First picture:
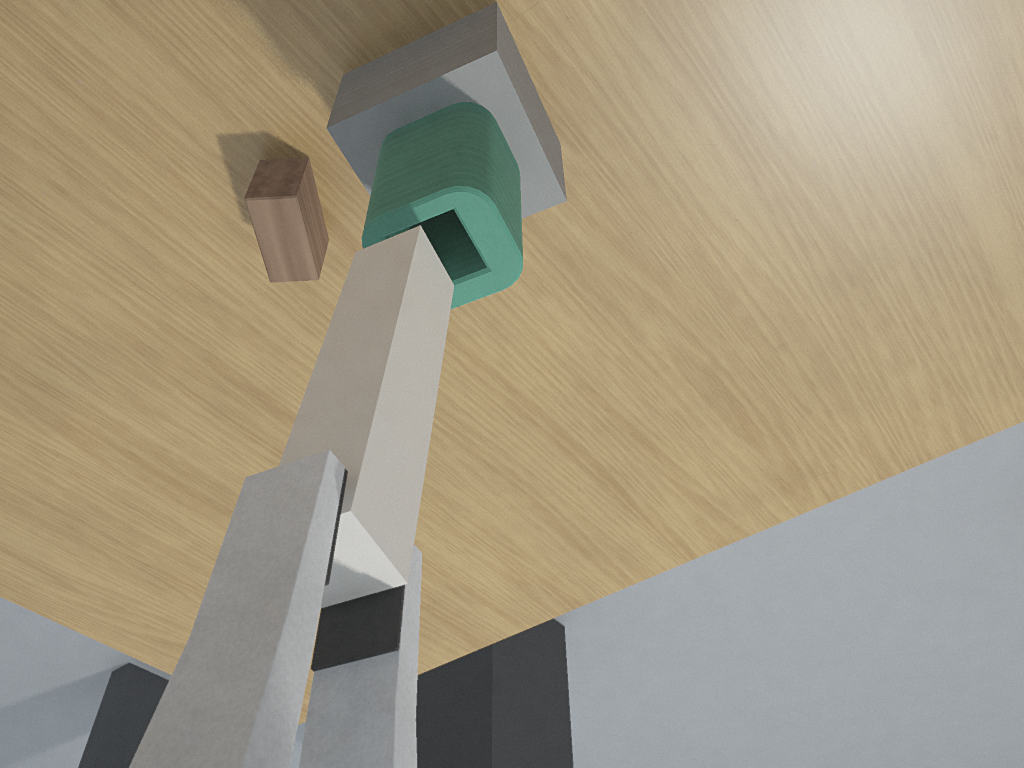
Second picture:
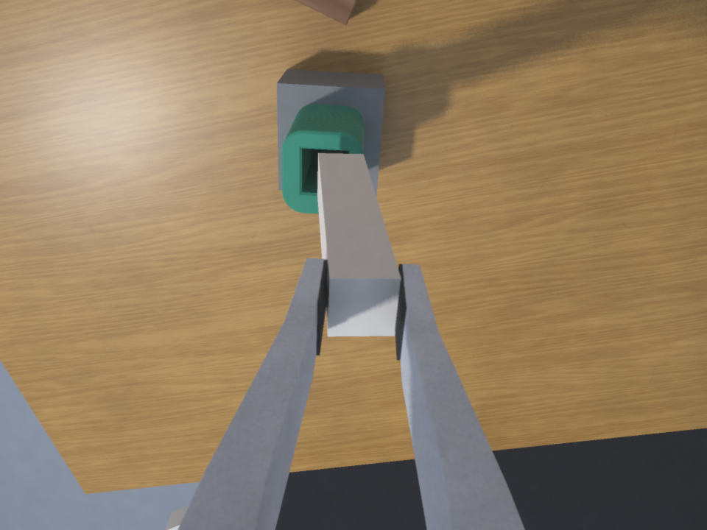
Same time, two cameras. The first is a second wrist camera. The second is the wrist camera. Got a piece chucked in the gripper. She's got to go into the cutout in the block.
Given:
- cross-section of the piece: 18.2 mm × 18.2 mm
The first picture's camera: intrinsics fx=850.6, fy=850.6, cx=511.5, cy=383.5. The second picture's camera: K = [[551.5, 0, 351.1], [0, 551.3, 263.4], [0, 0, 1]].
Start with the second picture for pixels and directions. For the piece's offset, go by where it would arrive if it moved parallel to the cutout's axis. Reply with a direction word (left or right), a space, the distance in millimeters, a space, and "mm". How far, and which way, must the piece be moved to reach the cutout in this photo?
left 6.5 mm
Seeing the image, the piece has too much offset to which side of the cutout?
The right
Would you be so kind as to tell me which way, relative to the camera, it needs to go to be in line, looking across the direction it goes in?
Away from the camera
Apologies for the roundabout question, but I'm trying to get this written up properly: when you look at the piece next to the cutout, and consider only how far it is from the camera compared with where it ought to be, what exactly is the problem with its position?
It's too close to the camera
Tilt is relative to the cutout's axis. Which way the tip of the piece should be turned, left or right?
It should be turned to the right.
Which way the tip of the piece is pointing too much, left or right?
It points too much to the left.
